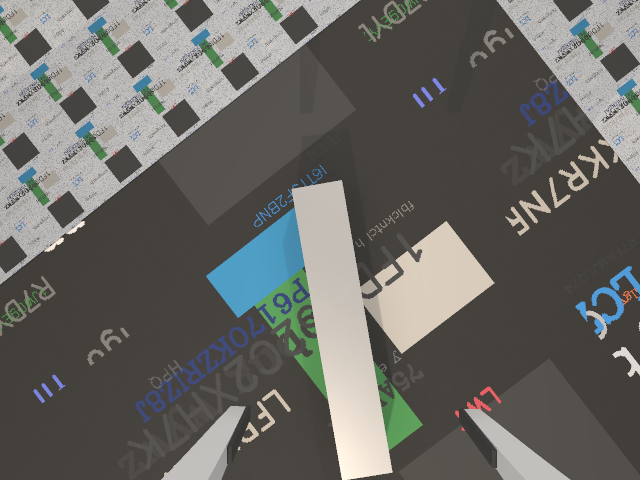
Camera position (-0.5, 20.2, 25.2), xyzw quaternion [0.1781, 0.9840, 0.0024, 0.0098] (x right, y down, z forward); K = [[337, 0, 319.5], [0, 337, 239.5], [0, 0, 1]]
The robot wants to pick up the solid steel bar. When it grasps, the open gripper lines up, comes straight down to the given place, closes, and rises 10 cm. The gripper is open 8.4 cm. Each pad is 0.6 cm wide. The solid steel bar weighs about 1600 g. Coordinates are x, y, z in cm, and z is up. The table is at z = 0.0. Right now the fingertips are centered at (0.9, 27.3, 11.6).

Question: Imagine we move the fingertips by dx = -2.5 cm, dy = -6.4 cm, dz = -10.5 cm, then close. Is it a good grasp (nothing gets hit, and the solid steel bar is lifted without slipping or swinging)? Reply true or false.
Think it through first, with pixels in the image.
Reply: Open fingertips: (284, 240) and (401, 241)
Their height above the table: 1.1 cm
Way in: clear.
The fingers overlap it by 2.0 cm from their tips.
Width at the pads: 3.3 cm
Once gripped, the pads press on it about 5° from head-on.
Weight: about 1600 g
Center of mass: (341, 324), 6.0 cm horizontally from the middle of where it's gripped
That's more twist than the pads can resist.
Answer: false
